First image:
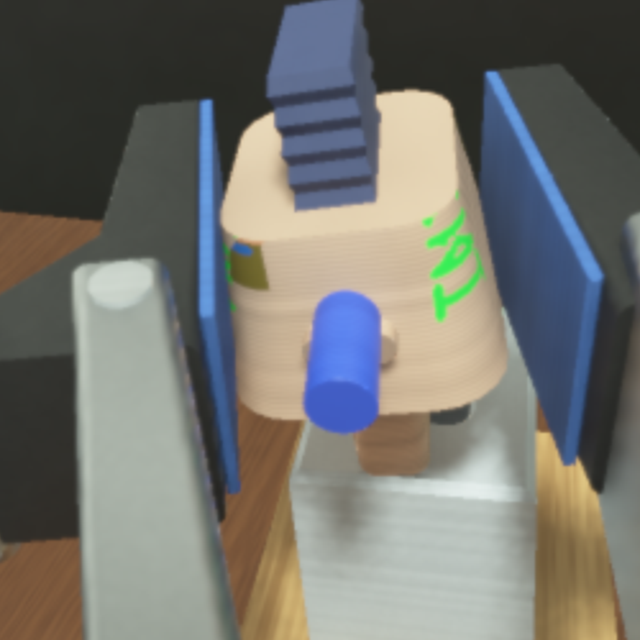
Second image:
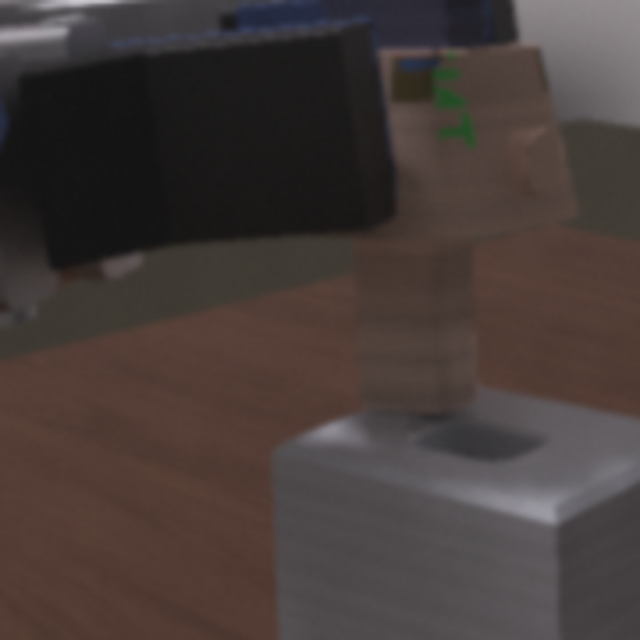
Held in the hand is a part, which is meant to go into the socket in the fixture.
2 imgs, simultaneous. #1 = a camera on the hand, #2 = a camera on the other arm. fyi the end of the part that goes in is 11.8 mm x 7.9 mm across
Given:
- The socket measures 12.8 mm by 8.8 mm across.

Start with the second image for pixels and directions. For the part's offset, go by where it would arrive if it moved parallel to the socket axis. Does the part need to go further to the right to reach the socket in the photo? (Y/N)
Y
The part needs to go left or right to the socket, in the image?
Right
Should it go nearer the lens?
Yes
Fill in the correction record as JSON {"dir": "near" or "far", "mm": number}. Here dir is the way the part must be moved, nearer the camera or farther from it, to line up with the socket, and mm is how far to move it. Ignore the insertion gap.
{"dir": "near", "mm": 9.7}
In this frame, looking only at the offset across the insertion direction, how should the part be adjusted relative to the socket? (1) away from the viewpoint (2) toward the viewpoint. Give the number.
2
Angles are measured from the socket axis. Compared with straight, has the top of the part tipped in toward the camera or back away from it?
It has tipped 7 degrees back away from the camera.
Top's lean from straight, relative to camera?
7° away from the camera.
